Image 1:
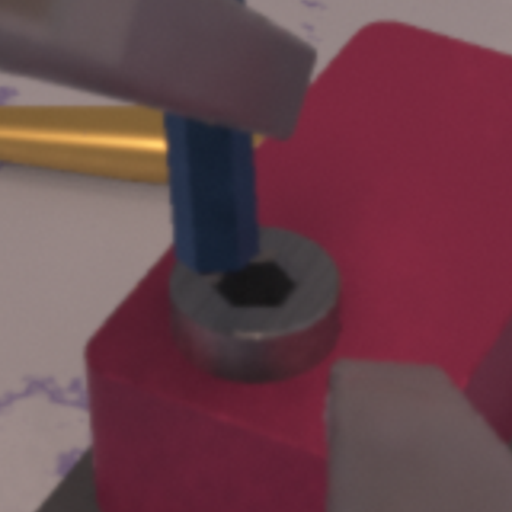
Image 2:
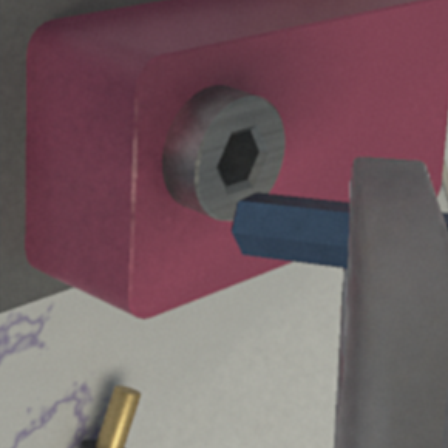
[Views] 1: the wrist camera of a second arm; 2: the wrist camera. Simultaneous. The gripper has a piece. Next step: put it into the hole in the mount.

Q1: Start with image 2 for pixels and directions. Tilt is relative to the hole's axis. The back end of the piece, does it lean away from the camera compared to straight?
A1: Yes

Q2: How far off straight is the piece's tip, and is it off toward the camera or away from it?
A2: 5°, toward the camera

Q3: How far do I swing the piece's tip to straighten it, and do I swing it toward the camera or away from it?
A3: 5°, away from the camera

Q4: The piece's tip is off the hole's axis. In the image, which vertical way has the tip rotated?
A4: Down

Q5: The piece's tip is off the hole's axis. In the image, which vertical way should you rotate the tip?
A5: Up

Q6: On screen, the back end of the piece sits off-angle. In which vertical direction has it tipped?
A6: Up

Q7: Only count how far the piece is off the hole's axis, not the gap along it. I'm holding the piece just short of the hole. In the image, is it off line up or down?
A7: down

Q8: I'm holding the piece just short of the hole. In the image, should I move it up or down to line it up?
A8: up

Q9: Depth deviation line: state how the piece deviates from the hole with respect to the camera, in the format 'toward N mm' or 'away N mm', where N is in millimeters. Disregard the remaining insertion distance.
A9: toward 10 mm

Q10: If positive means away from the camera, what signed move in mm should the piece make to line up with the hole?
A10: +10 mm

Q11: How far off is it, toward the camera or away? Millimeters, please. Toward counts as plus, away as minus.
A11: +10 mm
